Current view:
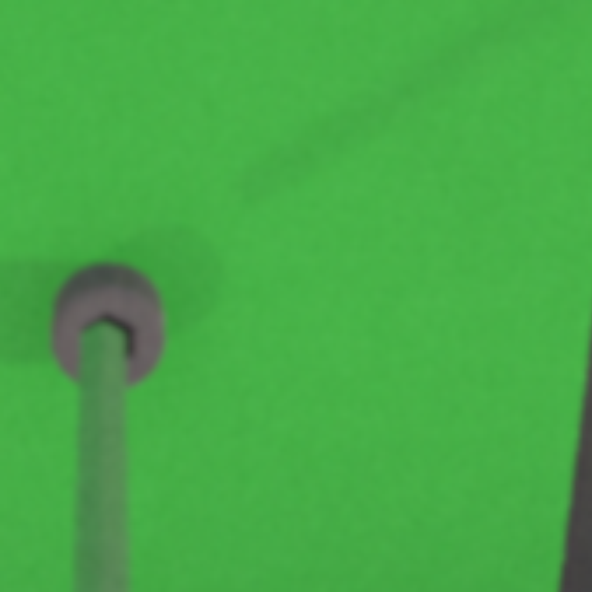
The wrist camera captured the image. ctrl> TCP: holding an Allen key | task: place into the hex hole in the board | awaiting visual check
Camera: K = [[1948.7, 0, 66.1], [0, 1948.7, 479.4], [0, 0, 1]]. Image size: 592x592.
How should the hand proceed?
Shift the Allen key 2.4 mm away from the camera. Then guide it straight in.
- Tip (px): (102, 343)
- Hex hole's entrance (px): (108, 342)
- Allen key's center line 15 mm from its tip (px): (102, 454)
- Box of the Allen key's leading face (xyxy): [80, 322, 124, 365]
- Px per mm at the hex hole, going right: 15.6
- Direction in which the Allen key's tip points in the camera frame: [0.02, -0.46, 0.89]
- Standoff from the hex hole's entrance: 5.9 mm
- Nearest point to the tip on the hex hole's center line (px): (108, 380)
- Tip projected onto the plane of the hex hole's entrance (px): (102, 306)
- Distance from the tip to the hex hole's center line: 2.5 mm
